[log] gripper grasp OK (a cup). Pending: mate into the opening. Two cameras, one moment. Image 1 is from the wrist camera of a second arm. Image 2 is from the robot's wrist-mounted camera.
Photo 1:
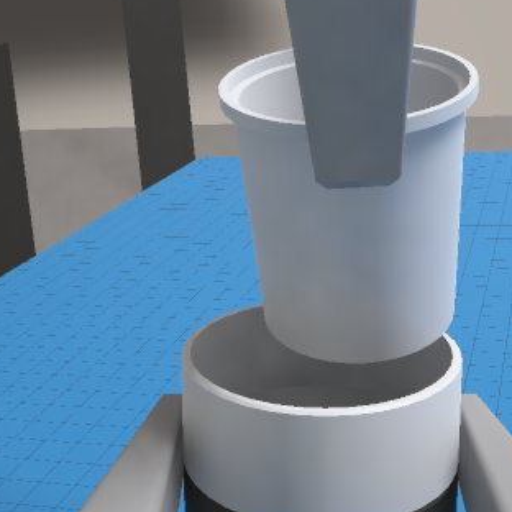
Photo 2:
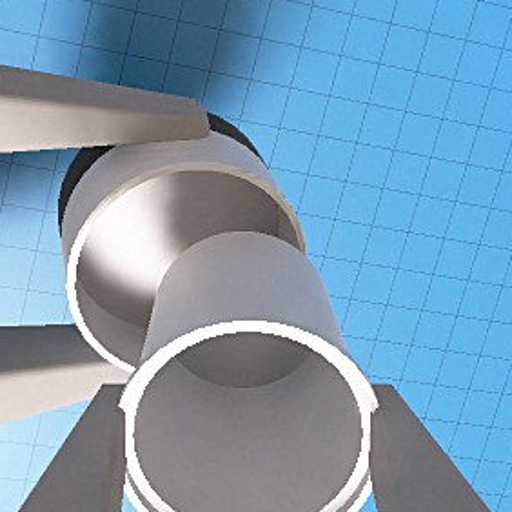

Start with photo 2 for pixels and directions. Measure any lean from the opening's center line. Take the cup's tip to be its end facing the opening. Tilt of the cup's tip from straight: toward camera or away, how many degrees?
Away, 7°

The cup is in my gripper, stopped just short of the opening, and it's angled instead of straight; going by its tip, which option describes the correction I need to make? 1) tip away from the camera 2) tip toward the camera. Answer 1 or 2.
2

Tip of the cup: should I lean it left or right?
Left.

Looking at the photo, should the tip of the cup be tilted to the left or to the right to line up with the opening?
To the left.

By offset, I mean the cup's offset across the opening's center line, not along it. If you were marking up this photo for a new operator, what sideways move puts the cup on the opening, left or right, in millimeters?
Left, 6 mm

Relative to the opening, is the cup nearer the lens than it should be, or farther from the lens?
Farther

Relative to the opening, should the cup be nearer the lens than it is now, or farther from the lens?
Nearer

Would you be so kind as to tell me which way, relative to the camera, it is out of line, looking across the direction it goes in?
Away from the camera
